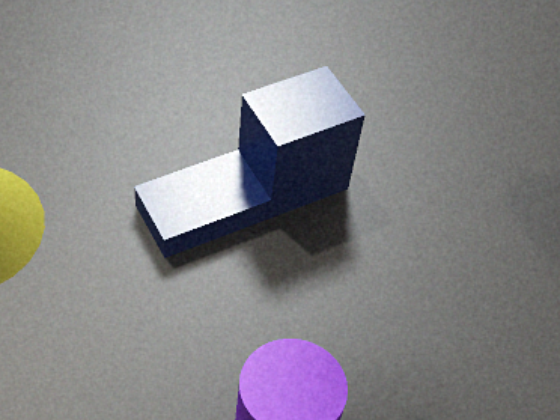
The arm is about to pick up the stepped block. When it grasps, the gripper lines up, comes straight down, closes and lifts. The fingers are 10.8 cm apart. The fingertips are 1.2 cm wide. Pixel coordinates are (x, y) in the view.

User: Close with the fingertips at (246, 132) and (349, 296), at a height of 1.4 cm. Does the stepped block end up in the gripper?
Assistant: Yes
